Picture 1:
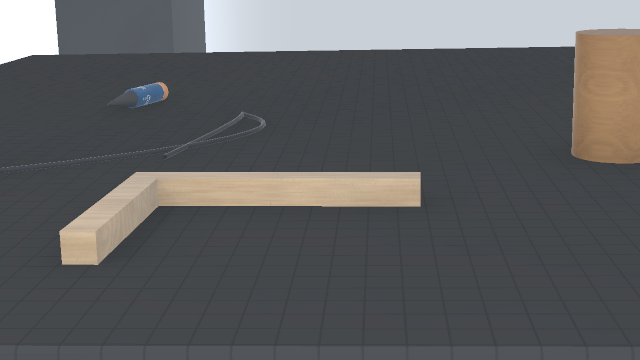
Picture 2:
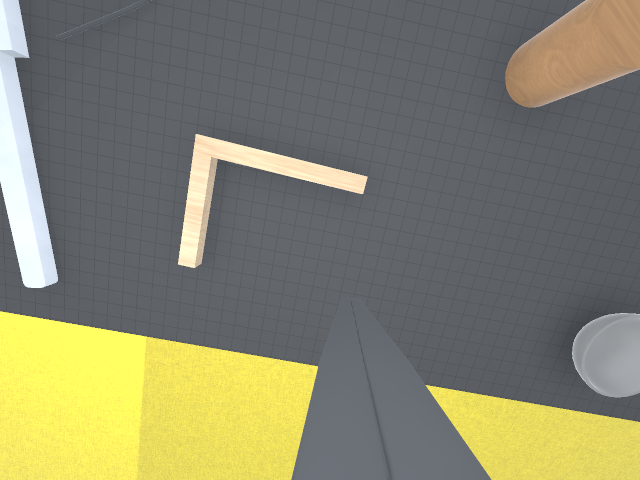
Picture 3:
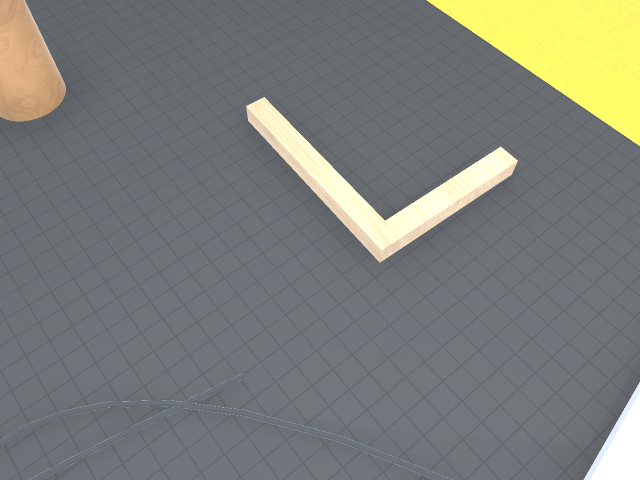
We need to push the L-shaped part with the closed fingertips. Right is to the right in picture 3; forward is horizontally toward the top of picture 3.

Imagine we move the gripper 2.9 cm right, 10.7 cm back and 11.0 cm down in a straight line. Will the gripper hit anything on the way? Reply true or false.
false
